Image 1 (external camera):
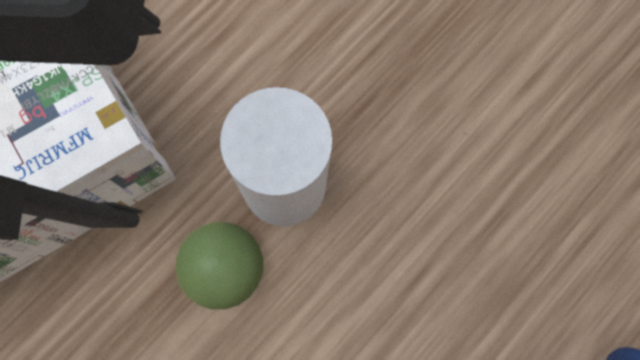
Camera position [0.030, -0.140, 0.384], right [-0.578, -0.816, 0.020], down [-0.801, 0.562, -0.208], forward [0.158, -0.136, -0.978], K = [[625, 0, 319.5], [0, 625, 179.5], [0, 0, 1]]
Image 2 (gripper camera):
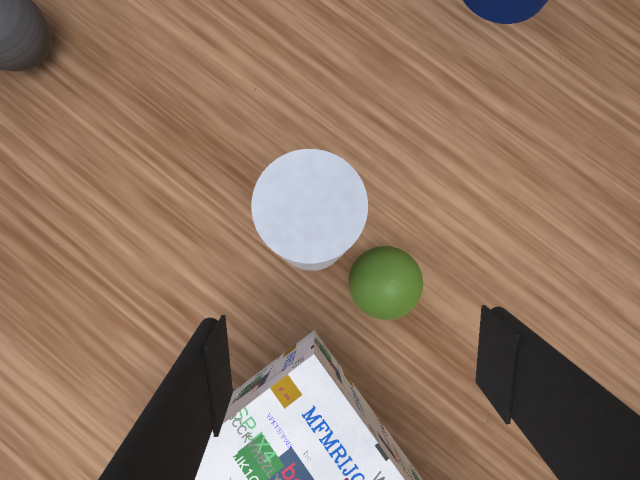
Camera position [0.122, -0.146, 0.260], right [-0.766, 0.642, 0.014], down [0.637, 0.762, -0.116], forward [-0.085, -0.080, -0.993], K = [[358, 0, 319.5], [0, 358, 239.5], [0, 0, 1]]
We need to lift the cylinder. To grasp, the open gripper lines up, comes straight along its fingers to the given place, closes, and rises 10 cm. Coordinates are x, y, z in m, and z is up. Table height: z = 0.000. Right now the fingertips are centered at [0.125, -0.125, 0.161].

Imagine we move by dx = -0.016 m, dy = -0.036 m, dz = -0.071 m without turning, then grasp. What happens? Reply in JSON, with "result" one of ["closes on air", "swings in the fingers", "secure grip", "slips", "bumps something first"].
{"result": "secure grip"}

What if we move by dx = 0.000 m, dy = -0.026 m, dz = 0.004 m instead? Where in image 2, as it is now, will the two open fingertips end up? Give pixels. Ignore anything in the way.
[164, 280] and [419, 271]

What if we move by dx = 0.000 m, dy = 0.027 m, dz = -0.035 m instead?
[299, 394] and [485, 387]

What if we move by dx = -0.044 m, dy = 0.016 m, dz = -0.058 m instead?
[362, 289] and [515, 283]

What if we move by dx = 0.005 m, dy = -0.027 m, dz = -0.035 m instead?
[194, 286] and [375, 279]
